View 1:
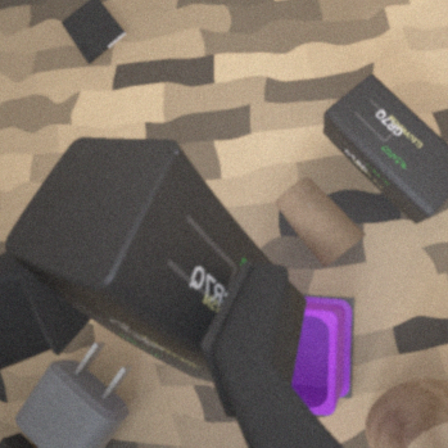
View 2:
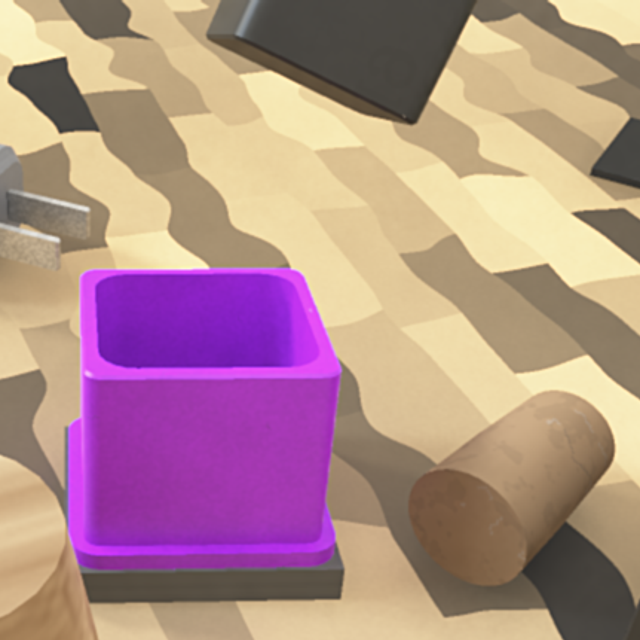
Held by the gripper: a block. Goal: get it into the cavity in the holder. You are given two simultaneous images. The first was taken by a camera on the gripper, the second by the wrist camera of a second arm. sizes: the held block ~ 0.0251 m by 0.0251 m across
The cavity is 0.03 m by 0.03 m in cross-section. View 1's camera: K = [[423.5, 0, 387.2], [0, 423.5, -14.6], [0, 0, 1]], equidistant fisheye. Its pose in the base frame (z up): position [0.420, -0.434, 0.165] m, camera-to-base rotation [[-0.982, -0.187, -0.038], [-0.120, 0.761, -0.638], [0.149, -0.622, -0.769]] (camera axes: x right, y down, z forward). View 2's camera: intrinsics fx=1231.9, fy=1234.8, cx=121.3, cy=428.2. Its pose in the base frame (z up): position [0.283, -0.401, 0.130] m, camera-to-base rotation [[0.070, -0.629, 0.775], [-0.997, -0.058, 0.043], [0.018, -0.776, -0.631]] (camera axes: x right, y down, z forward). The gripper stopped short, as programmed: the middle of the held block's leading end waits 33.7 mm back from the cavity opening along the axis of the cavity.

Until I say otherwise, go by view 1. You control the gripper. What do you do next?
Tilt the block's back end 13° right and 24° down in the image, pivoting on its tip. Move the block 11.4 mm down in the image. Then slide it straight in.
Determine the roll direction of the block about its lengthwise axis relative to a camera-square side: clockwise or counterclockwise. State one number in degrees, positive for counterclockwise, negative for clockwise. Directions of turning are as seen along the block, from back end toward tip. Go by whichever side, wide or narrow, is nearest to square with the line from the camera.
23
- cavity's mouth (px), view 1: (275,358)
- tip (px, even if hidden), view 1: (246,337)
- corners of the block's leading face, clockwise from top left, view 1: (214,285), (307,295), (288,396), (186,373)
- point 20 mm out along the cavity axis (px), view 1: (256,371)
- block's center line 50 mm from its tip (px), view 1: (90,205)
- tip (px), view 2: (304,80)
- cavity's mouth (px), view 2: (202,317)
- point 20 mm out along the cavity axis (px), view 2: (209,181)
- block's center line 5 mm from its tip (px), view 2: (322,42)
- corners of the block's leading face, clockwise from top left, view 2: (204,38), (237,39), (417,126), (360,114)
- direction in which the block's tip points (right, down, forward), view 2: [-0.41, 0.88, 0.24]
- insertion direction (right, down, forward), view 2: [-0.01, 0.85, 0.52]
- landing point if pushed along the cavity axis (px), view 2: (283,319)
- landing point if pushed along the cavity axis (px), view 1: (280,323)
